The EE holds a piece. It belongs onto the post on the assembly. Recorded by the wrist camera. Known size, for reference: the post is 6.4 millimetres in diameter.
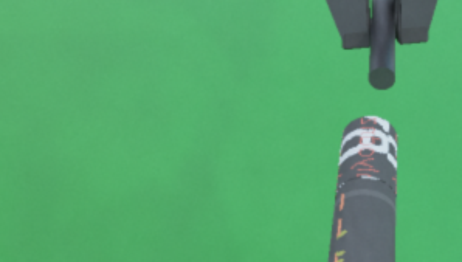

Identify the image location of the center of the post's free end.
(381, 78)
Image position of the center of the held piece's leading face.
(369, 137)
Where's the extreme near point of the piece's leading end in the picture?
(370, 115)
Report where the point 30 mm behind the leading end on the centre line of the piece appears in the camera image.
(362, 245)
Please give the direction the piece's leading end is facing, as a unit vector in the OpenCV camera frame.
[0.11, -0.66, 0.75]
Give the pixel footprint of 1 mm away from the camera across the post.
3.6
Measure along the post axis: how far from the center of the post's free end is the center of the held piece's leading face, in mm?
26.1 mm
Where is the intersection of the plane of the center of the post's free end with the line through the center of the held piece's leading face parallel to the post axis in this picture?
(372, 68)
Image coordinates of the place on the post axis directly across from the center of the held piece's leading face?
(380, 148)
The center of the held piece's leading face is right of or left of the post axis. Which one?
left
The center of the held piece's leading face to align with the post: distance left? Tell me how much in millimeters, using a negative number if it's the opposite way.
-2.3
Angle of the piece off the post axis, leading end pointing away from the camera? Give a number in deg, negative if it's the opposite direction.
0
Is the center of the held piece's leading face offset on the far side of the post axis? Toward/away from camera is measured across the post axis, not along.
no
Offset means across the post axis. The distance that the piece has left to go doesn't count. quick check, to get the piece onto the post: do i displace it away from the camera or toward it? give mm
away from the camera, 2.8 mm
